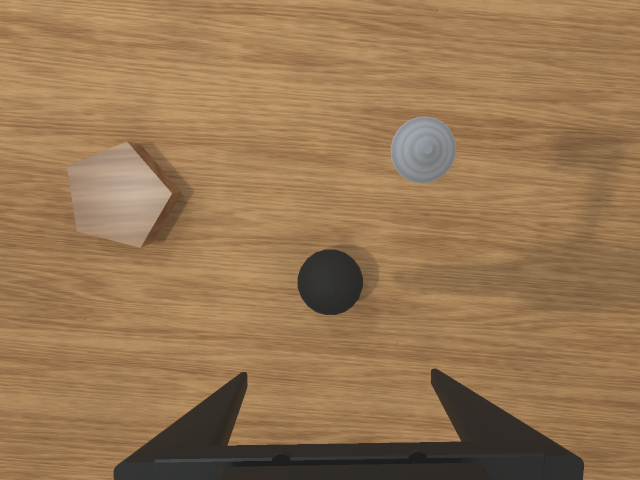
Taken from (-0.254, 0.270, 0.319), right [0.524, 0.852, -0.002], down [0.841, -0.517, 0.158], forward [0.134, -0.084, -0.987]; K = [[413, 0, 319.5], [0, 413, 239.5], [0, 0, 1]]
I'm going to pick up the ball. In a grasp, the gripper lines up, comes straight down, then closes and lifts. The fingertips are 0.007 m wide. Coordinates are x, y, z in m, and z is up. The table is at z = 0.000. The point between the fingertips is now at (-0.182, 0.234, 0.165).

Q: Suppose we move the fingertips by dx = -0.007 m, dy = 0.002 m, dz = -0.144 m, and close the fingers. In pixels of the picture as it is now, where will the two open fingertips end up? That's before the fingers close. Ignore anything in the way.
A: (278, 275) and (377, 273)

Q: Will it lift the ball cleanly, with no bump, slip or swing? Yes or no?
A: Yes
